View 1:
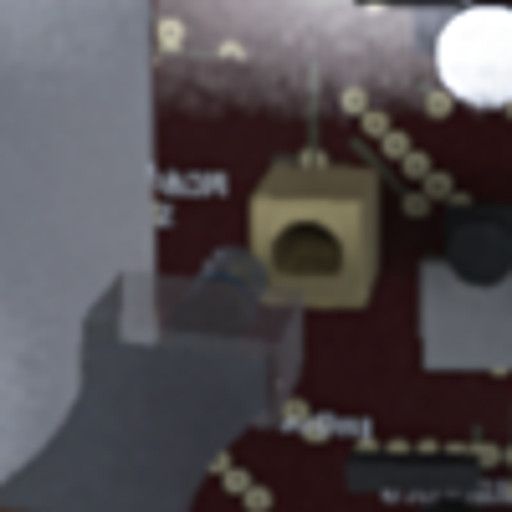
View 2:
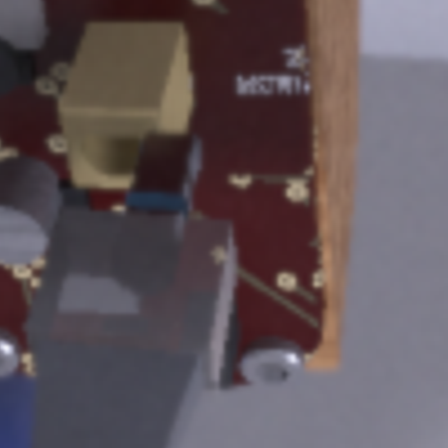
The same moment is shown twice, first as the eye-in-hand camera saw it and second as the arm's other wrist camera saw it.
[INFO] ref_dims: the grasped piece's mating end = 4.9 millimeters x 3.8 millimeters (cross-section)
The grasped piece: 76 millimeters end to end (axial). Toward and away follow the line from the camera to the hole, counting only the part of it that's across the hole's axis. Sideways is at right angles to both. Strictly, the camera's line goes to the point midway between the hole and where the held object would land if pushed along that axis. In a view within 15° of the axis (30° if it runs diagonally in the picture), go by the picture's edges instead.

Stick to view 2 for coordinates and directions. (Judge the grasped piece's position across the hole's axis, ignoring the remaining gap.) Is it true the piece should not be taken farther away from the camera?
No

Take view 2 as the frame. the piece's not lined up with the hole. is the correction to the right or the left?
to the left

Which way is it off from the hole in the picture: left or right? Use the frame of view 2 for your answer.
Right
